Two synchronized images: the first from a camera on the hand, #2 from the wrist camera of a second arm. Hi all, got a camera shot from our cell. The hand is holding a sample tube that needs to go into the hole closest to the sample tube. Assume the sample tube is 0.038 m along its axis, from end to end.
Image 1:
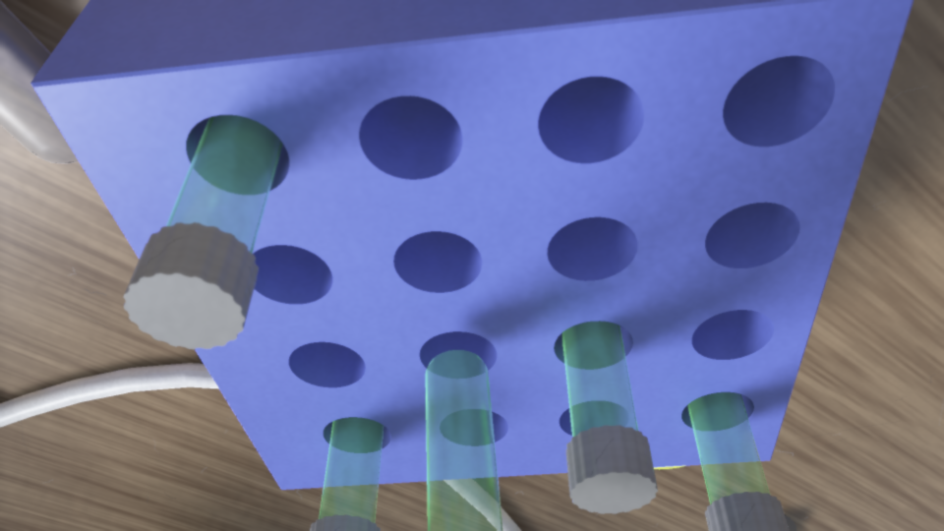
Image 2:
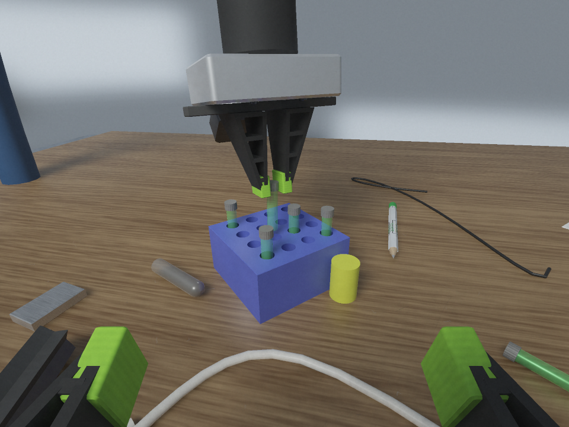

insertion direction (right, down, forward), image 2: [0.01, 0.90, 0.44]
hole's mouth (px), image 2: [274, 236]
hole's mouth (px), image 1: [458, 356]
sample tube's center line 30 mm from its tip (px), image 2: [272, 192]
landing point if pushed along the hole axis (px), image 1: [456, 338]
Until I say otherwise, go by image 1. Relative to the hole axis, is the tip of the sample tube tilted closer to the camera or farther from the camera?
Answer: farther
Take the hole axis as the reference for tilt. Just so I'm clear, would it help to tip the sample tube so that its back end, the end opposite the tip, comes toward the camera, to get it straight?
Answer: No
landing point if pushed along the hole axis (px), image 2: [272, 234]
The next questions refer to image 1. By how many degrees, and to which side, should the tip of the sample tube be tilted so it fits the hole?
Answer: 3° to the right
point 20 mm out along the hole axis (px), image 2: [274, 213]
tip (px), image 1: [456, 368]
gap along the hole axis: 5 mm
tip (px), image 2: [272, 229]
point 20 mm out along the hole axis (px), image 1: [456, 490]
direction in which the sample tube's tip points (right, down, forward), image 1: [-0.06, -0.67, 0.74]
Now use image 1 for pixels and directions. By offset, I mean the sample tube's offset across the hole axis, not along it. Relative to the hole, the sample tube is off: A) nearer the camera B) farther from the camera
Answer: A
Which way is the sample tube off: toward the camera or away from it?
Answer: Toward the camera, 4 mm.
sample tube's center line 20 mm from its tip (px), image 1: [464, 508]
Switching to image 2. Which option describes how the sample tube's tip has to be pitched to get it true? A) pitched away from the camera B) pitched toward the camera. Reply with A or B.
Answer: A
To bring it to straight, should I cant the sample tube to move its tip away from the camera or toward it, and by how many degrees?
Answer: Tip away from the camera, 5°
